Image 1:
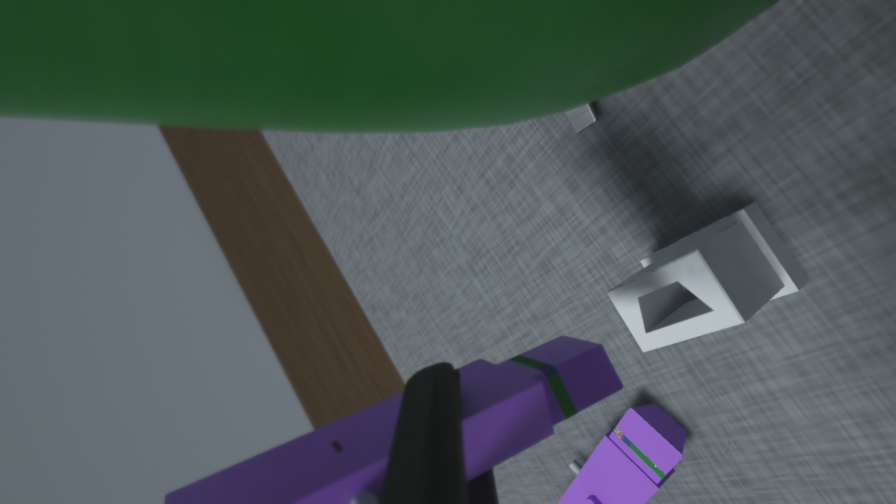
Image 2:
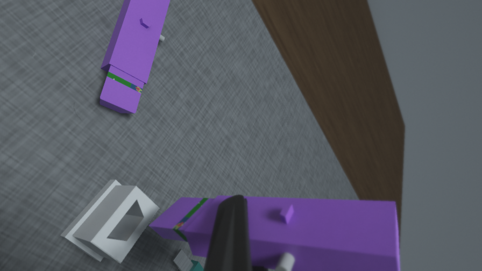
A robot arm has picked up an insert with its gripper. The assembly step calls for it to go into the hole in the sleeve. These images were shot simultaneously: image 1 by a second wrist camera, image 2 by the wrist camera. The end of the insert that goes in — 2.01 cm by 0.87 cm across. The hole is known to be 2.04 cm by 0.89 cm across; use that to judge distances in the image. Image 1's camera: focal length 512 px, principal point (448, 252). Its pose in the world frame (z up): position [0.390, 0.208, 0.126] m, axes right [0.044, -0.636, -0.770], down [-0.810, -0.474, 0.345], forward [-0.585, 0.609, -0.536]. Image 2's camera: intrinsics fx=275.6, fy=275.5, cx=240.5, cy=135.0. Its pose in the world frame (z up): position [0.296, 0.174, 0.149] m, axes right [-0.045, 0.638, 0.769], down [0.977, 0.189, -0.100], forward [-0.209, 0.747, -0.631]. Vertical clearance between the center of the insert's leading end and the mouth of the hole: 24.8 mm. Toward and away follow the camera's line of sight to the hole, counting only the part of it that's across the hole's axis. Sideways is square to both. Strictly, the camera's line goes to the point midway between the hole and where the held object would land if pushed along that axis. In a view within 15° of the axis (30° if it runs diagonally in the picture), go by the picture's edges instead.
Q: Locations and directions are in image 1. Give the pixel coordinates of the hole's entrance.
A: (667, 306)
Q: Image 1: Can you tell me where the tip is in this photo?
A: (586, 357)
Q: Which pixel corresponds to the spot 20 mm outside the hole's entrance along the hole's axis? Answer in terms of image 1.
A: (616, 343)
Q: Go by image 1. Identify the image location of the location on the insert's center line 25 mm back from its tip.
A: (491, 403)
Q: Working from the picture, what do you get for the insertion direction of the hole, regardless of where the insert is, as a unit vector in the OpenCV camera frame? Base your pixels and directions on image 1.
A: [0.77, -0.35, 0.54]
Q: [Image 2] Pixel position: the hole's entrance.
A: (129, 223)
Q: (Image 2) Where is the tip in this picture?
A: (168, 219)
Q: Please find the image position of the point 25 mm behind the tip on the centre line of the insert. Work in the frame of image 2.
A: (218, 224)
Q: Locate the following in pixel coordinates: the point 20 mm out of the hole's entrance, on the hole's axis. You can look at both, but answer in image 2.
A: (154, 228)
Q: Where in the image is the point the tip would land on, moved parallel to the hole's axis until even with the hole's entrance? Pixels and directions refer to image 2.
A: (136, 214)
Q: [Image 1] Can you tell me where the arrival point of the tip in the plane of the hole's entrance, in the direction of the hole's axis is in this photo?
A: (650, 311)
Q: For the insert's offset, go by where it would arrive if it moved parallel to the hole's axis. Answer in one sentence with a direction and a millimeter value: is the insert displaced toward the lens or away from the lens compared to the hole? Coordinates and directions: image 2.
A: It is displaced 2.5 mm away from the lens.
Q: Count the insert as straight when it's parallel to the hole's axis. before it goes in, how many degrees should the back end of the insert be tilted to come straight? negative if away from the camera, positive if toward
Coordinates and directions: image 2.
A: +9.1°
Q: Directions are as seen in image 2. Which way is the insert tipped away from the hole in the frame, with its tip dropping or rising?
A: dropping
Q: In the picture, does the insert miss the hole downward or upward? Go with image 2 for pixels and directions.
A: It misses upward in the picture.
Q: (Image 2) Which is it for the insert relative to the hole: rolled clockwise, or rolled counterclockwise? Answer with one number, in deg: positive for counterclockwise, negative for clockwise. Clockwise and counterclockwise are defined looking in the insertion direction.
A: -21.1
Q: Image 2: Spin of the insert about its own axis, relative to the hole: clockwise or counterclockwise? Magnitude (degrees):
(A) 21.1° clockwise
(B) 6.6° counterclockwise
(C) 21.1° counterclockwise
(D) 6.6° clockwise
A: A
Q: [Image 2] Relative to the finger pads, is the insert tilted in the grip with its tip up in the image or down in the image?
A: Up
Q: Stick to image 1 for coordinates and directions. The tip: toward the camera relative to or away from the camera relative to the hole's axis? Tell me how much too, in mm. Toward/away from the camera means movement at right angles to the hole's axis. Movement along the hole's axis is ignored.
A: 4.8 mm away
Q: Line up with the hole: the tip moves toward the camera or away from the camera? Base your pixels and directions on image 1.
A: Toward
